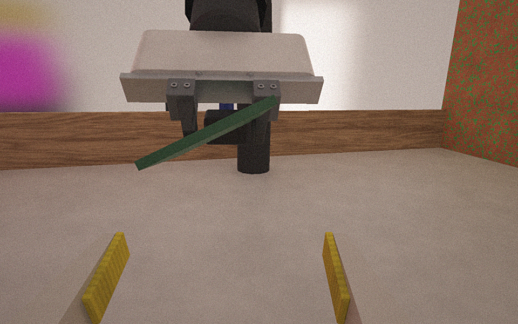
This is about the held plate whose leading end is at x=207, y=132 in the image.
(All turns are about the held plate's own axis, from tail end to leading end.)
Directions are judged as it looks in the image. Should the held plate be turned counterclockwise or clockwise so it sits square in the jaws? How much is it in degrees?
26 degrees clockwise

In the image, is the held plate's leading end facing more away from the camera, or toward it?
toward

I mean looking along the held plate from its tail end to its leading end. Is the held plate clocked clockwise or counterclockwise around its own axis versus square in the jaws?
clockwise

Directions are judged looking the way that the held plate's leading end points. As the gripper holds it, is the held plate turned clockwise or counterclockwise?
clockwise

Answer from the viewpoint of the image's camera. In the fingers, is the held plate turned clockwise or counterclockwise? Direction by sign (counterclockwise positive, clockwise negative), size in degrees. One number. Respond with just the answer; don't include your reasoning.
26
